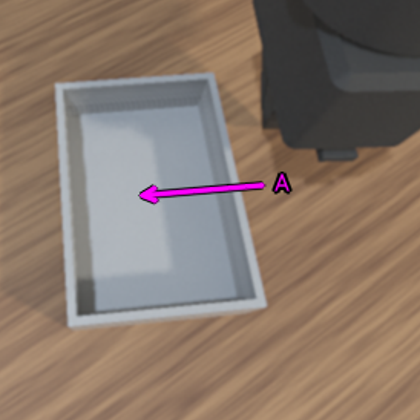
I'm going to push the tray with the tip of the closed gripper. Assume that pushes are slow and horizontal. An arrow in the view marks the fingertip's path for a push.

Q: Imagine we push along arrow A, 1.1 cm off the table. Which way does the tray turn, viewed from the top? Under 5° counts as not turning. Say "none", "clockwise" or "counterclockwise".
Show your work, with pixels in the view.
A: The push goes from [261, 185] to [142, 195].
In the view, it goes mostly left.
The center of mass is at [146, 197].
The push's line passes through the center of mass.
Pushing left, through the center of mass, slides it with almost no turn.
Answer: none
